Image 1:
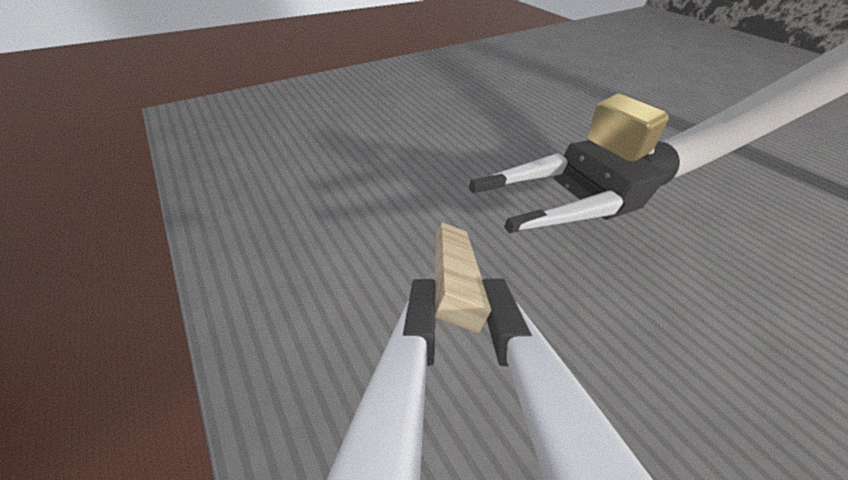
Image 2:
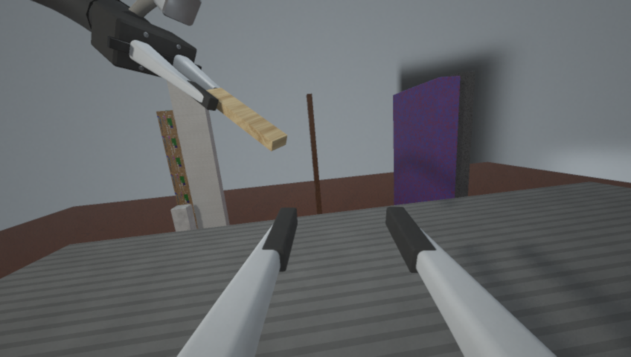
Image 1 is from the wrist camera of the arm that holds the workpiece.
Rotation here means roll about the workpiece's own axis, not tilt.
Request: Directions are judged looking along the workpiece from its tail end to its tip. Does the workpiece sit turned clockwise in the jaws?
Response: Yes
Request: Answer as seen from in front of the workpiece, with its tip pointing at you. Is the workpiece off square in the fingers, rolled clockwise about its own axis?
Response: No
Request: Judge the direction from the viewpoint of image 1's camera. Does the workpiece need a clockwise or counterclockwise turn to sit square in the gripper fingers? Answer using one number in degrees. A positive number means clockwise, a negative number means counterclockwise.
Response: -22
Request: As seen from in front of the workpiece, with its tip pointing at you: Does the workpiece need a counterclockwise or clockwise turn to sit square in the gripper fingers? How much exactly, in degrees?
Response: 22° clockwise
